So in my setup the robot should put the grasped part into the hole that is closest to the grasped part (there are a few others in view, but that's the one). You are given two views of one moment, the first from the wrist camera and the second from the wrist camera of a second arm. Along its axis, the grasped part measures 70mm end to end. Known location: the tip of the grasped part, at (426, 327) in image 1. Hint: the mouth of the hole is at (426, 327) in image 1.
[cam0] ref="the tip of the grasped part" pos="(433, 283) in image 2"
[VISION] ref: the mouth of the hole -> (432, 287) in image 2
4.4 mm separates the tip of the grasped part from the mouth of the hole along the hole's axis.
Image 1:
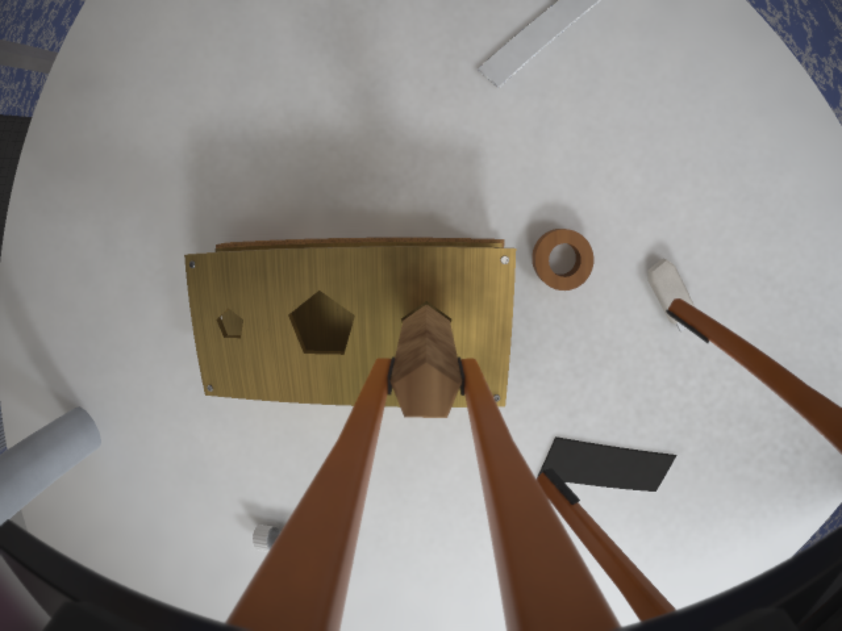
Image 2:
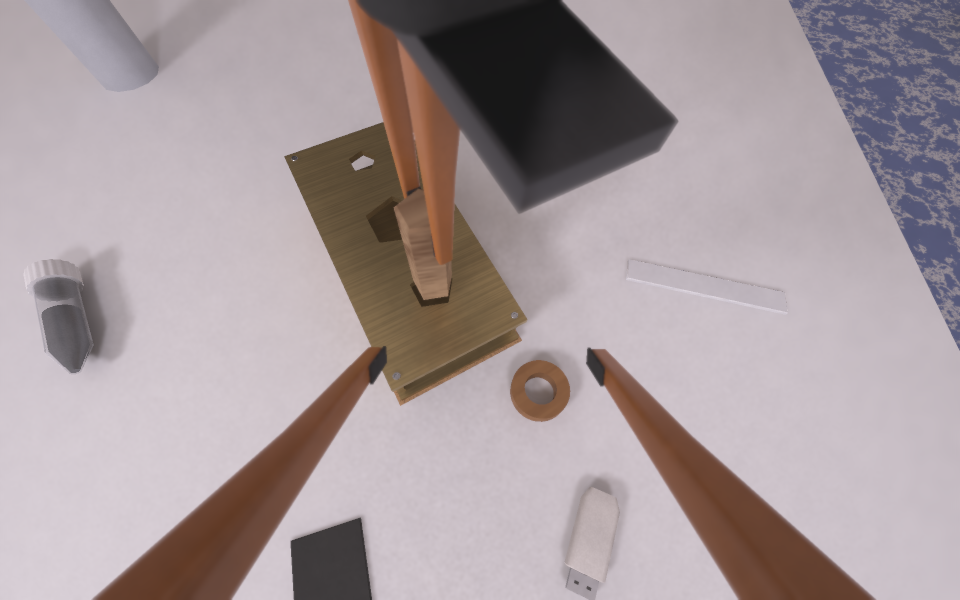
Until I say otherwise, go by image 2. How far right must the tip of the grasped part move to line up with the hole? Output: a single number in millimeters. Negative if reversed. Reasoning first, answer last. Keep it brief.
Leading end at (433, 283), hole at (432, 287)
Gap along the axis ≈ 4.4 mm
Pushed straight in, it lands at (434, 287)
Its miss has a component of 2.0 px right
Scale that way ≈ 1.74 px/mm
Offset = 2.0 / 1.74 = 1.1 mm
Answer: -1.1
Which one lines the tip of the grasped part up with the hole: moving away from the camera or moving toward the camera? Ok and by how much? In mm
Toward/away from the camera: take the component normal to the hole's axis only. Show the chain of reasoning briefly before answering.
Image 2: leading end at (433, 283), hole at (432, 287)
Image 1: leading end at (426, 327), hole at (426, 327)
Let g be the gap along the axis, d the offset away from image 2's camera, and s the offset to the right in image 2
s ≈ 1.2 mm
In image 2 it looks 2.2 mm out along the axis: 0.42 g + 0.91 d - 0.01 s = 2.2
In image 1 it looks 0.0 mm across the axis (right is positive): -0.95 d + 0.32 s = 0.0
Solving: g = 4.4 mm, d = 0.4 mm
Answer: 0.4 mm toward
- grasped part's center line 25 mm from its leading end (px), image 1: (426, 344)
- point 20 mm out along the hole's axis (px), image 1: (426, 340)
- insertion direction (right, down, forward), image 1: [0.02, -0.24, 0.97]
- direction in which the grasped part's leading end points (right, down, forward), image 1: [0.02, -0.24, 0.97]
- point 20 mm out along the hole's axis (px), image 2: (429, 272)
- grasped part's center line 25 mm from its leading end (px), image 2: (430, 262)
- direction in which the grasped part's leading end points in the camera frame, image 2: [-0.05, 0.38, 0.92]
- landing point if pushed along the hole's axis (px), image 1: (426, 324)
